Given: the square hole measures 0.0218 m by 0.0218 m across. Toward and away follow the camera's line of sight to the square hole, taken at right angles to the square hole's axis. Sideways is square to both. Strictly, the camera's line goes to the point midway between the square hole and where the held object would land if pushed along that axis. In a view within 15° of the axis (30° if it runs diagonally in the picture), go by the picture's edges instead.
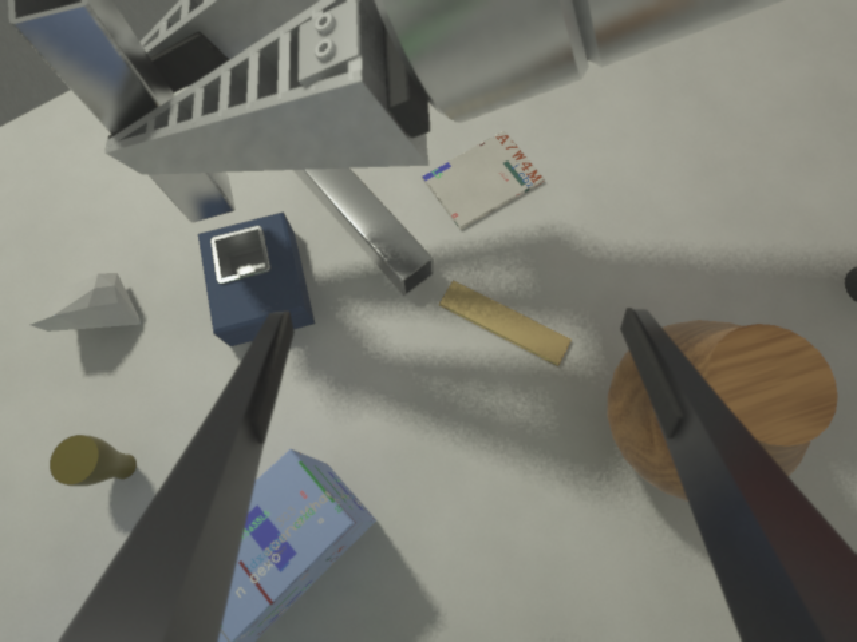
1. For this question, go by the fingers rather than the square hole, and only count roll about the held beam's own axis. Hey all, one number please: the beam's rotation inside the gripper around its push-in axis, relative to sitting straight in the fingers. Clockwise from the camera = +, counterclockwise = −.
-13.2°
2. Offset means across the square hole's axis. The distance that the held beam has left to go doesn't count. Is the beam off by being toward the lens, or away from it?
Away from the lens, 12.2 mm.
